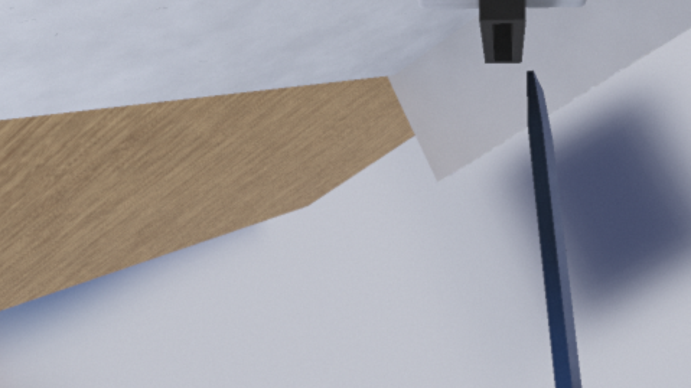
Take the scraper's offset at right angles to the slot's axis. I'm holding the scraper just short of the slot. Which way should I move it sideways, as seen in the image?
Left.
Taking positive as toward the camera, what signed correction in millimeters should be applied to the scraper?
+7 mm
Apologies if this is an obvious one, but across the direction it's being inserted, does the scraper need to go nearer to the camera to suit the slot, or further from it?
nearer
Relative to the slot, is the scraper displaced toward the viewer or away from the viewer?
Away from the viewer
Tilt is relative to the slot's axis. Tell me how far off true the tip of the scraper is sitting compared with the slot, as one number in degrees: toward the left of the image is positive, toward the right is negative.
4°
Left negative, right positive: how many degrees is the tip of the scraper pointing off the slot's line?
-4°
